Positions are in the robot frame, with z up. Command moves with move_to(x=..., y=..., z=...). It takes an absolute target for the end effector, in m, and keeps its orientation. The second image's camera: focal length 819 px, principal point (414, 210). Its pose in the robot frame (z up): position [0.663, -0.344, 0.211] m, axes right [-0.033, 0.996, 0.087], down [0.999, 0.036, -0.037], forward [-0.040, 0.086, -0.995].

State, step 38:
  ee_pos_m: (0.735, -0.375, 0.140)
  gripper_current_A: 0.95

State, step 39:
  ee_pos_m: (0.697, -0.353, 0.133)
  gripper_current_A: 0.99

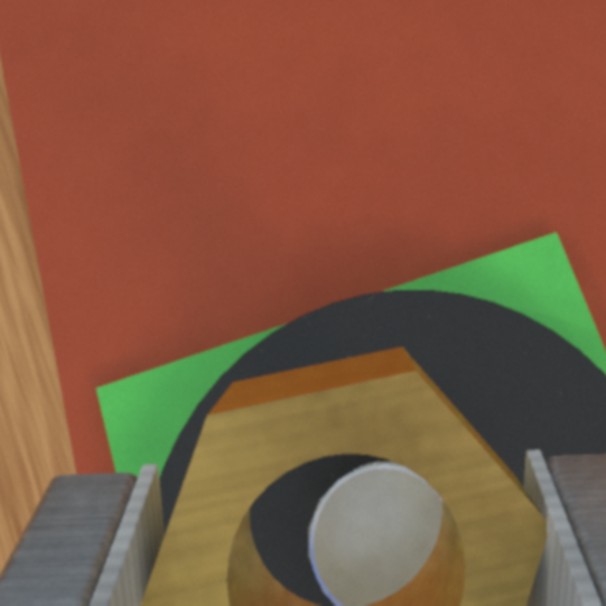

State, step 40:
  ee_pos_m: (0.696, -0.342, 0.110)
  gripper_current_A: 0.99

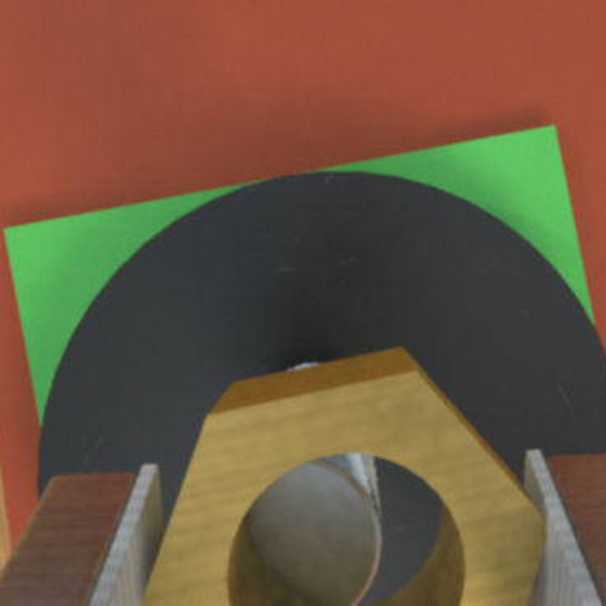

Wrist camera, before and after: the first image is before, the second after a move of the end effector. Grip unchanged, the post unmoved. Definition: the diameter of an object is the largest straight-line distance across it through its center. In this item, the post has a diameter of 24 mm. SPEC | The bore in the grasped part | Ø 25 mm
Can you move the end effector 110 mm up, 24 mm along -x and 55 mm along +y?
move_to(x=0.672, y=-0.287, z=0.220)
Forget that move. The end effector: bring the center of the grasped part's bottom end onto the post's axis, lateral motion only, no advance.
move_to(x=0.701, y=-0.349, z=0.110)
